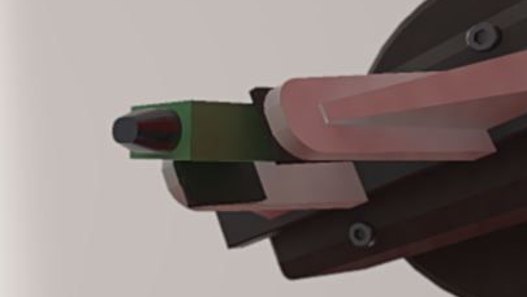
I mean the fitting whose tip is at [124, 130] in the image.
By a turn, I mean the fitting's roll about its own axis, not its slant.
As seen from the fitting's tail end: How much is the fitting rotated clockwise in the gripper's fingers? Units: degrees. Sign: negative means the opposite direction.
-23.2
